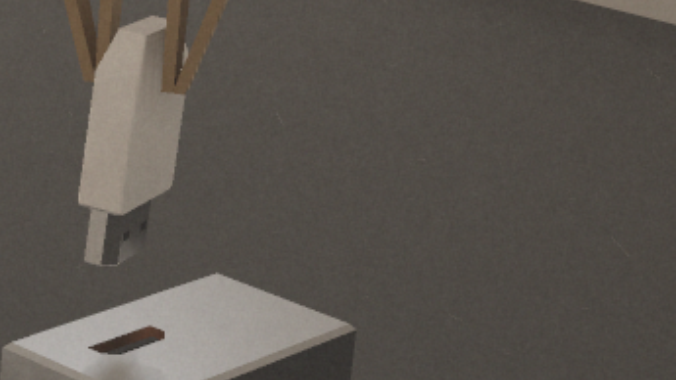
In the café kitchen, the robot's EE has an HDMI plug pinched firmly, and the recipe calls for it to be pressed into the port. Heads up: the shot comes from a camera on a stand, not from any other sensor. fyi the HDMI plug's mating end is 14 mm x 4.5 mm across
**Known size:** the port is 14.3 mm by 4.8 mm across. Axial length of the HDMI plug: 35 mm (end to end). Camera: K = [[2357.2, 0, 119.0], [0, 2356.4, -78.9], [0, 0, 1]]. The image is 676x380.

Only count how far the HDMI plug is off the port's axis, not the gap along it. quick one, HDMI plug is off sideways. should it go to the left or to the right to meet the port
to the right
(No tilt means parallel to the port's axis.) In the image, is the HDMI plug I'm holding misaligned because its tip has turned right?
No
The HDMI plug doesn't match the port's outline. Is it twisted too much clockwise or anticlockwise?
anticlockwise
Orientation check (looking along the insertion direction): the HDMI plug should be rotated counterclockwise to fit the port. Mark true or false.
False
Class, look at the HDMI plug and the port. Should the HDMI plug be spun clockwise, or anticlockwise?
clockwise
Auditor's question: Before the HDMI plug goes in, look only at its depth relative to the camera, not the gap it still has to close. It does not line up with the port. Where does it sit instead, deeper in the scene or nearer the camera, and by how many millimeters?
Deeper in the scene, 3.3 mm
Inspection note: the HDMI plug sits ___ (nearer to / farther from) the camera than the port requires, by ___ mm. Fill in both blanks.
Farther from, 3.3 mm
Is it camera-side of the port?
No.
